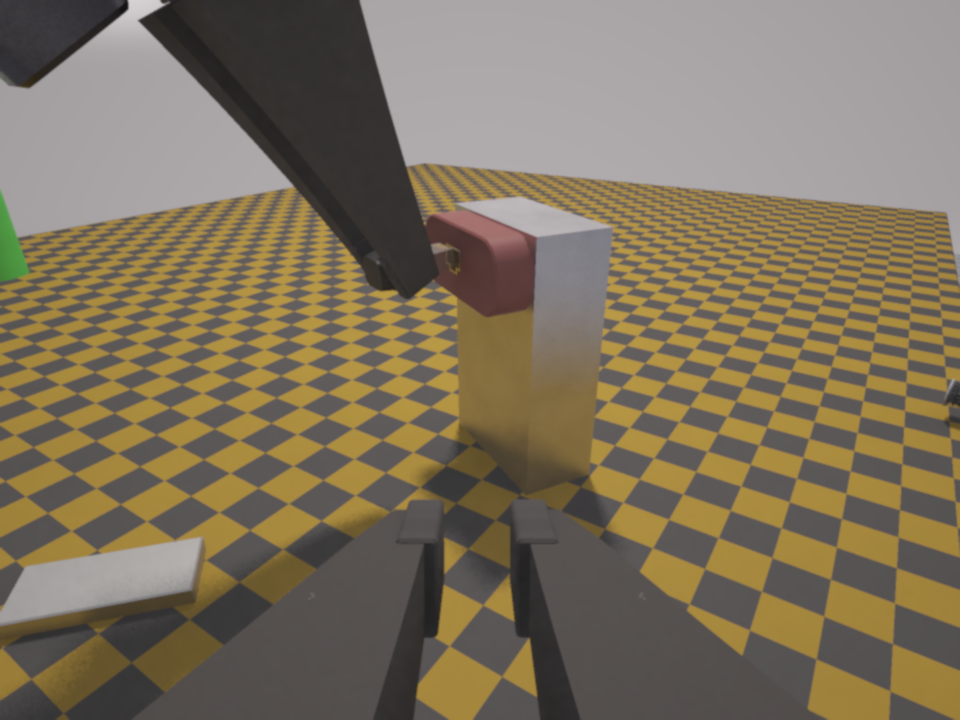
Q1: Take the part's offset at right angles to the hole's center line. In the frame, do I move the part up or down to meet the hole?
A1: down
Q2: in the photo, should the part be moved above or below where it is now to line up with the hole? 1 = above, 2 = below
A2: 2
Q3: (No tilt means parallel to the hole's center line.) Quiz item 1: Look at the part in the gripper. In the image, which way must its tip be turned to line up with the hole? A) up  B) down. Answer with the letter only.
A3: B
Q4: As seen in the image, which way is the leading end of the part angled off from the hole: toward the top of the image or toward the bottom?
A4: top
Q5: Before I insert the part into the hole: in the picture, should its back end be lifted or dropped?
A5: Lifted
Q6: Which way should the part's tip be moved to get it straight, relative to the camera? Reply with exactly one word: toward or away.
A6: toward
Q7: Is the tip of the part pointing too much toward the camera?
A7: No
